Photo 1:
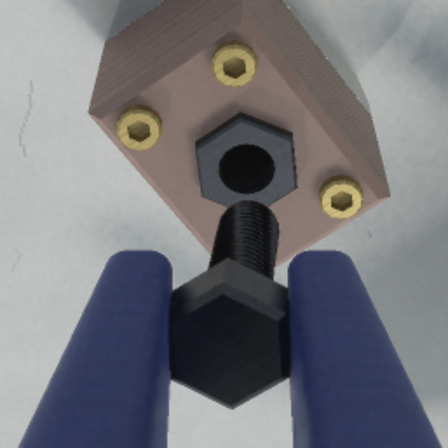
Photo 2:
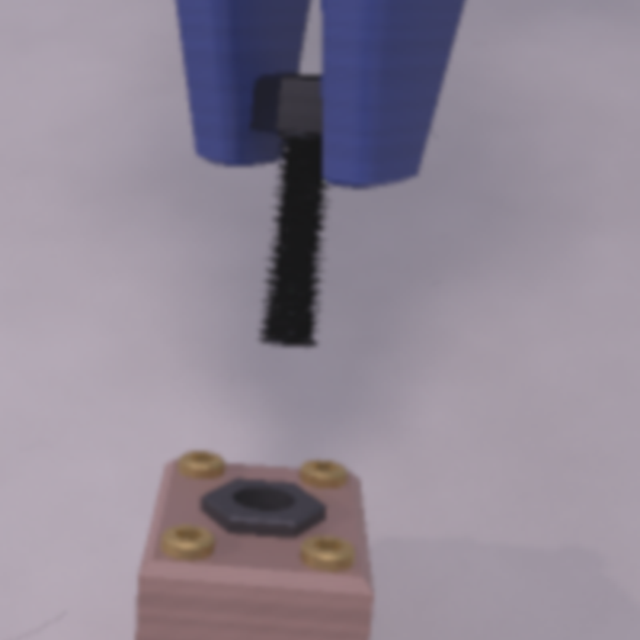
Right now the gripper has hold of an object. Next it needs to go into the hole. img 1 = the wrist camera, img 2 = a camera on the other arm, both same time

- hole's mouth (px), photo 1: (246, 169)
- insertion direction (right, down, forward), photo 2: [-0.04, 0.95, 0.31]
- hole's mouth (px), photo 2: (263, 498)
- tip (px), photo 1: (249, 227)
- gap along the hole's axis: 0.020 m
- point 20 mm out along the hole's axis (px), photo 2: (274, 349)
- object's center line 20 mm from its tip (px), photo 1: (236, 295)
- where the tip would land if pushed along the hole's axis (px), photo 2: (276, 493)
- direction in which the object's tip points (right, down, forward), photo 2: [-0.08, 0.99, 0.14]
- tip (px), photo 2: (287, 344)
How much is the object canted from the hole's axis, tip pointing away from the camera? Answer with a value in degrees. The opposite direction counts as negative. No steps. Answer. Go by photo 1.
9
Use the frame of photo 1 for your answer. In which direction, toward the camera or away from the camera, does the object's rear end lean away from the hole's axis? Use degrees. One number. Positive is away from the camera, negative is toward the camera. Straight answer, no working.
-9
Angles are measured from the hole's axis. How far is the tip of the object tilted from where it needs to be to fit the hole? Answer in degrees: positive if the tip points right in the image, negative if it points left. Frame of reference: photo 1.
+5°
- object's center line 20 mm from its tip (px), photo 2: (303, 183)
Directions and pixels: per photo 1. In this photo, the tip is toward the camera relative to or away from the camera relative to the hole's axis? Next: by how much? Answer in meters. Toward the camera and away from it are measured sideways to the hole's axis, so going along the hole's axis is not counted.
0.003 m toward
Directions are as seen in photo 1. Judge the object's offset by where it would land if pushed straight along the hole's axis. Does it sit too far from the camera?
No.
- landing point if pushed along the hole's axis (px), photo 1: (247, 153)
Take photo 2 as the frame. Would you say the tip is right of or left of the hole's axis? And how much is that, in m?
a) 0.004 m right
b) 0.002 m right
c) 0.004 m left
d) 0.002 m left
b
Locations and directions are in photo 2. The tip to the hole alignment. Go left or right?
left
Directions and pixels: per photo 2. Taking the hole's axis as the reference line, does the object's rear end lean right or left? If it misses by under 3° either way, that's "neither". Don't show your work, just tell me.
neither
